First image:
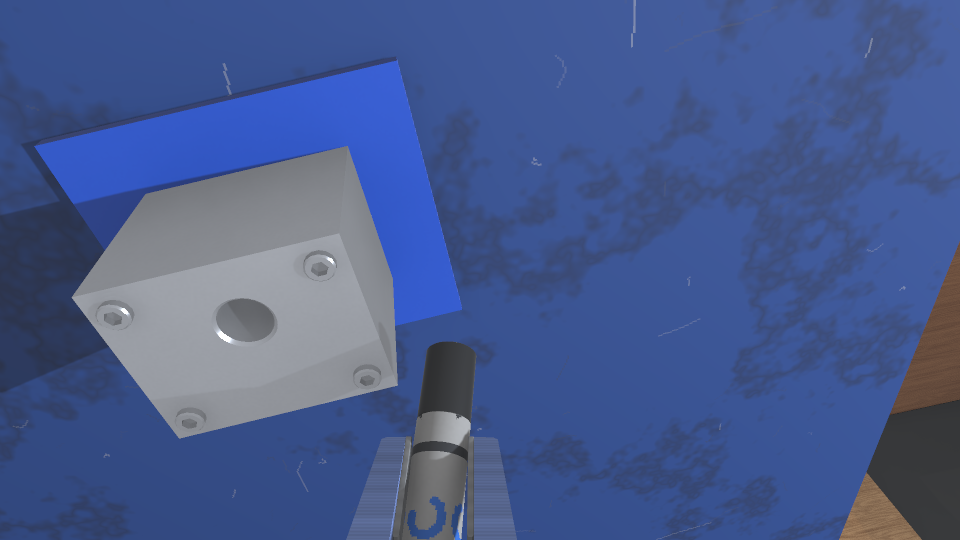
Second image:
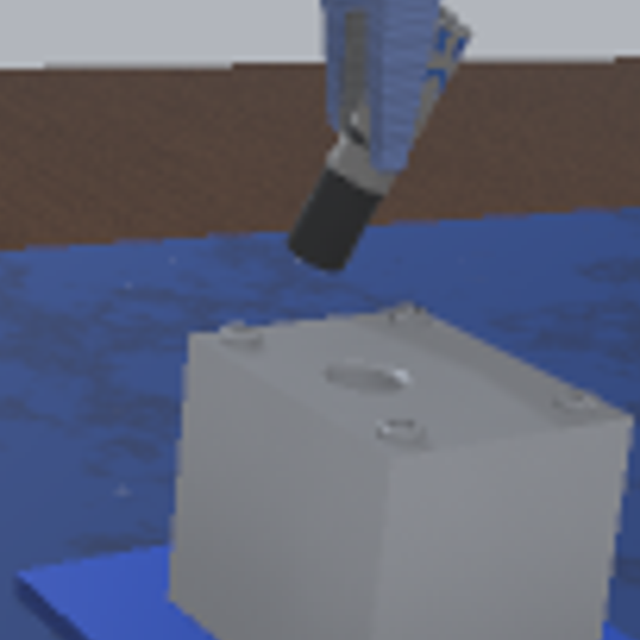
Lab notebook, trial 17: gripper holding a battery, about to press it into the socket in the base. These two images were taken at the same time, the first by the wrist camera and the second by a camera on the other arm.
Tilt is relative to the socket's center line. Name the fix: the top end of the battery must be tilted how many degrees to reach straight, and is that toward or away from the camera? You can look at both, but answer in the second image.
3.4 degrees away from the camera
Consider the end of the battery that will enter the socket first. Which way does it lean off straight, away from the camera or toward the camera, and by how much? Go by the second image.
Away from the camera, 3.4°
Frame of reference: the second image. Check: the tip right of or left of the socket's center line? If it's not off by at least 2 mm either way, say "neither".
Left
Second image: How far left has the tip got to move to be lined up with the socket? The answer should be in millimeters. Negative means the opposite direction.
-9.8
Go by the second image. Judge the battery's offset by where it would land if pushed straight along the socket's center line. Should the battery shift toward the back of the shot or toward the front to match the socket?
Toward the front
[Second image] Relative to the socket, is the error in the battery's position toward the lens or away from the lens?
Away from the lens
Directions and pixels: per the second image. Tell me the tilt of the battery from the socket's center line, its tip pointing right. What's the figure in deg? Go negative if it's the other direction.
-21.7
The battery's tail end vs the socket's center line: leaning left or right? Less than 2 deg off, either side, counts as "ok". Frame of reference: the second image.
Right
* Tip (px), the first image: (451, 352)
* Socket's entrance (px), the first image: (245, 323)
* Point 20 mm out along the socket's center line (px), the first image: (223, 396)
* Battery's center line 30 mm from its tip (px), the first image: (434, 500)
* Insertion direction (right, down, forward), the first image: [-0.14, -0.55, 0.82]
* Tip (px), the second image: (313, 256)
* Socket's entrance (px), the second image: (366, 376)
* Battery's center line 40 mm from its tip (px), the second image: (431, 40)
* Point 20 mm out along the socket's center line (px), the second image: (381, 241)
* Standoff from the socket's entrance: 5.2 mm
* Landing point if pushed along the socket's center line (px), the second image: (310, 287)
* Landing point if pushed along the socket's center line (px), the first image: (448, 336)
